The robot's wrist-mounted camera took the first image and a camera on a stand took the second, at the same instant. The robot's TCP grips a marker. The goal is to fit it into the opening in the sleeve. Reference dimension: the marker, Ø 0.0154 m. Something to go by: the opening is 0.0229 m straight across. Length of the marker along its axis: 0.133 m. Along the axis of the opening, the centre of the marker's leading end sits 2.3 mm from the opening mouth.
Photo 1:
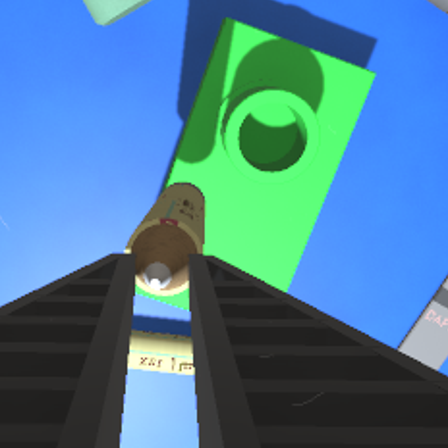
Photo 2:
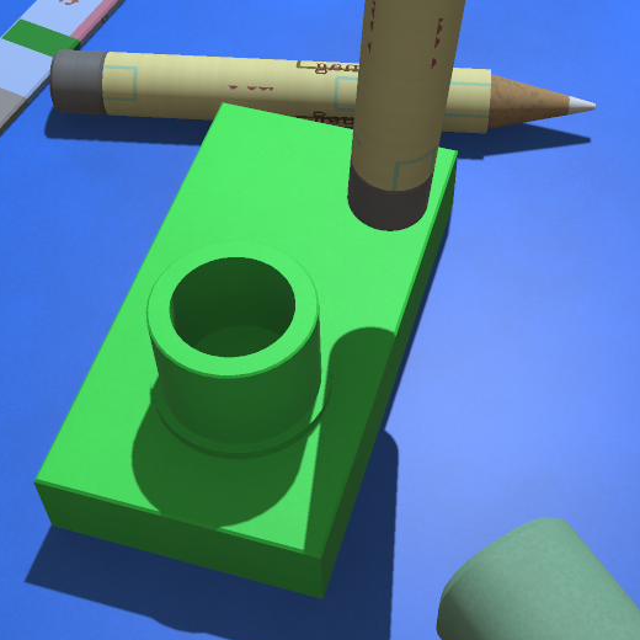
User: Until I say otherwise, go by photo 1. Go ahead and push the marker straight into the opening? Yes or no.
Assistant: No. Tilt the marker's rear end 3 degrees right and 6 degrees toward the bottom of the picture, pivoting on its leading end. Move the marker 29.6 mm right and 21.6 mm toward the top of the picture. Then guide it straight in.
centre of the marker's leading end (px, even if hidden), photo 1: (182, 204)
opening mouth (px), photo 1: (272, 137)
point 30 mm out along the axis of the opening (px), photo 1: (286, 149)
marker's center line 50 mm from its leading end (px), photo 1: (176, 222)
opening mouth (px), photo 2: (232, 305)
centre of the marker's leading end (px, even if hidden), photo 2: (387, 201)
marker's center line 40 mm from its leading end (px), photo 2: (407, 52)
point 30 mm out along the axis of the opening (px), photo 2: (217, 192)
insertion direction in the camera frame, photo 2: [0.01, 0.57, 0.82]
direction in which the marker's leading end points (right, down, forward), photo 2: [-0.05, 0.48, 0.87]
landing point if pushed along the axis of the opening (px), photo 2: (387, 209)
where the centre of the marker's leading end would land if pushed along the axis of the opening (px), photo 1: (182, 203)

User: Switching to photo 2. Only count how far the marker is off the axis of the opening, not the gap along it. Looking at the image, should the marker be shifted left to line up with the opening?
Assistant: Yes
